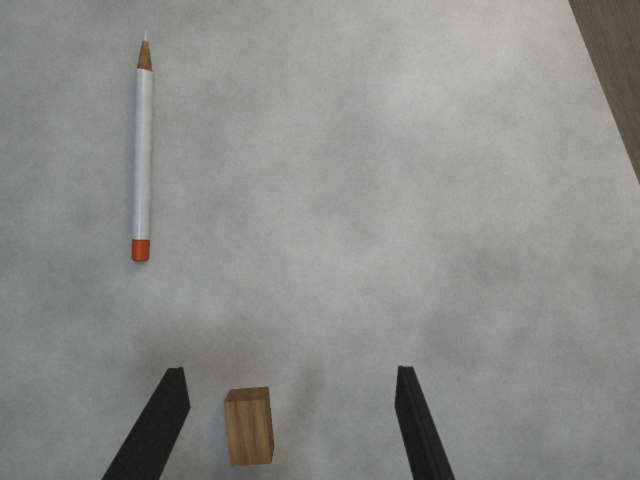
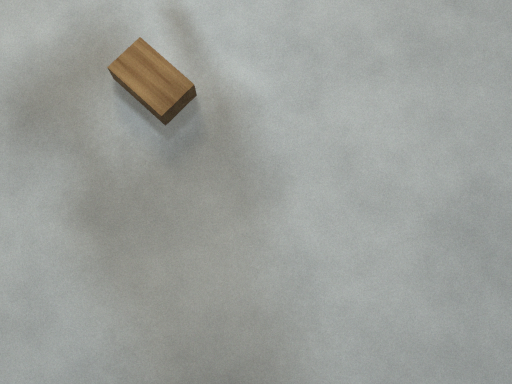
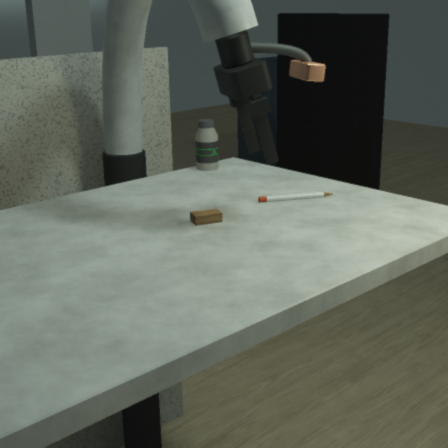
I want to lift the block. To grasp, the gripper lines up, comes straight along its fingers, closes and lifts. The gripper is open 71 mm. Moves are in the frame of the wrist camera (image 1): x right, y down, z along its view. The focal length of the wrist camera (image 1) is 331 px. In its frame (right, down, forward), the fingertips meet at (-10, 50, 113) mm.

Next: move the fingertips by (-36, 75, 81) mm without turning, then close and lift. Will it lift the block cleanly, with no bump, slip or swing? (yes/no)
no

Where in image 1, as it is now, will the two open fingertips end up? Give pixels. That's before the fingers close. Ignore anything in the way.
(181, 454) and (302, 454)
